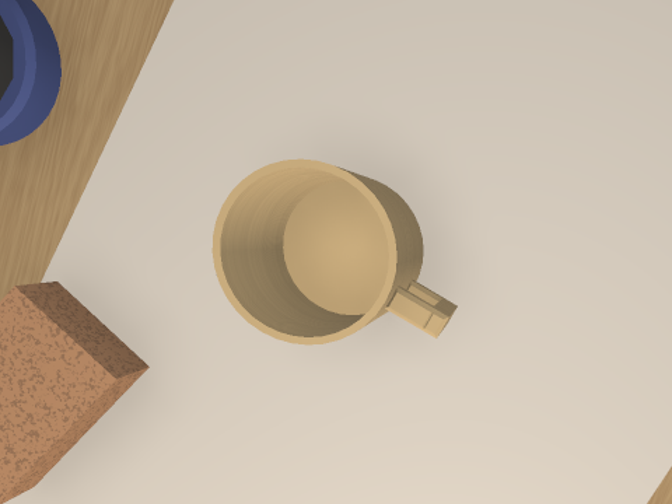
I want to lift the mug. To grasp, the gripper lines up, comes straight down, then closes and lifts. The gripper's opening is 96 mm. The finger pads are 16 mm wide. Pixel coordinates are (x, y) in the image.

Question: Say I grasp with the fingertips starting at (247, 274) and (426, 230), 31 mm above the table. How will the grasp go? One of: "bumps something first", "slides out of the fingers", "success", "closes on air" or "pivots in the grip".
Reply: success
